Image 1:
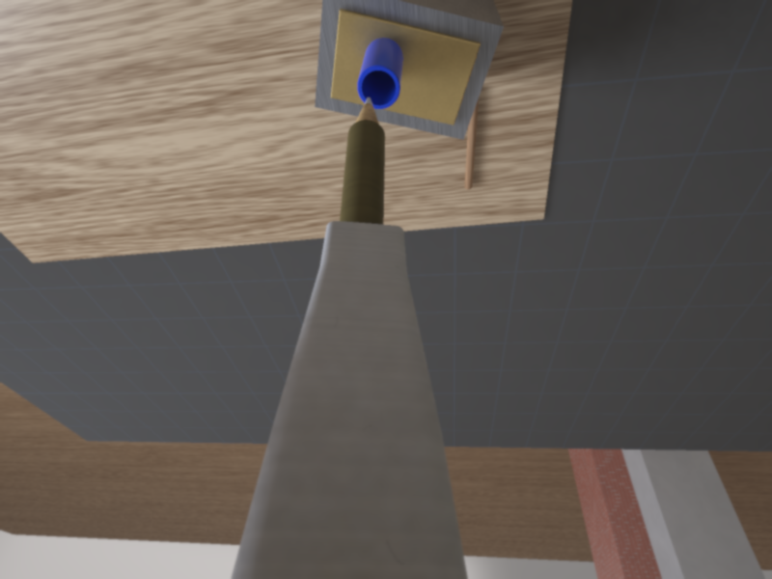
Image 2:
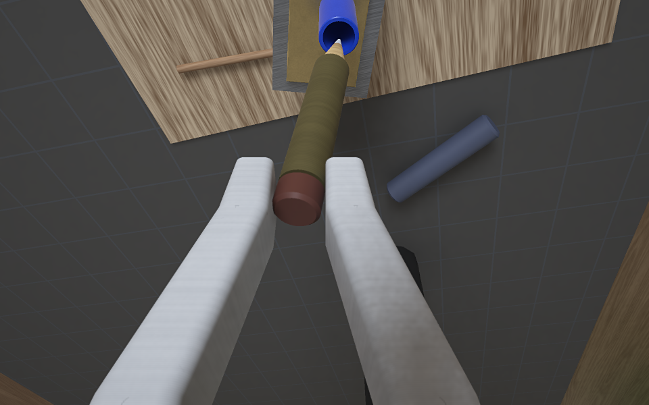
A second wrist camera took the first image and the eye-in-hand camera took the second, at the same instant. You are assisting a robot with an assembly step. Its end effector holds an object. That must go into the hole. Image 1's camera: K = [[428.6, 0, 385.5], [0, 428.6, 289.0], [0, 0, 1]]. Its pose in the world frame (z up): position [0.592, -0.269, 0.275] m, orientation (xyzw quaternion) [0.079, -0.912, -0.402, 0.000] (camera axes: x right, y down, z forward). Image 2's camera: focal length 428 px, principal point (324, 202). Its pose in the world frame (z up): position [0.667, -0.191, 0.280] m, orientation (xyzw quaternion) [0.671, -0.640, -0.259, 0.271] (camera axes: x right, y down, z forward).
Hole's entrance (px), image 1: (378, 88)
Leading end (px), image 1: (368, 99)
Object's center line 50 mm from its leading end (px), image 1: (363, 196)
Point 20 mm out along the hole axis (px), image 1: (374, 112)
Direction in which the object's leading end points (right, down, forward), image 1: [0.01, -0.83, 0.56]
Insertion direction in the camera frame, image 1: [0.06, -0.73, 0.68]
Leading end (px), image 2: (338, 40)
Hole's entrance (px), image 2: (338, 37)
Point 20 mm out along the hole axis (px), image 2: (340, 59)
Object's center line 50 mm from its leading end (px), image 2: (318, 119)
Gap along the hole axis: 9.7 mm
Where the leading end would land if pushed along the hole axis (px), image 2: (338, 30)
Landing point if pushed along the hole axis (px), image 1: (371, 88)
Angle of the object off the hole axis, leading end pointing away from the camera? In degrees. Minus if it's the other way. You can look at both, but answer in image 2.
-3
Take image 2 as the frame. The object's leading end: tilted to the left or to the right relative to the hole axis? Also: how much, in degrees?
Right, 9 degrees
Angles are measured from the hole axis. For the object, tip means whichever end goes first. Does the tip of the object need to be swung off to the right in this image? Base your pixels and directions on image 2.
No.
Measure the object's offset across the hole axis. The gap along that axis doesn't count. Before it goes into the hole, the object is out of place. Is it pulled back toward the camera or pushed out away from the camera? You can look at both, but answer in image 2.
Pulled back
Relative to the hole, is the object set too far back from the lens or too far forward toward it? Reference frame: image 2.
Too far forward toward the lens, 2.9 mm.
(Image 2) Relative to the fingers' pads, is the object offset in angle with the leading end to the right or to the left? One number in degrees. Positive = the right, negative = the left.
8
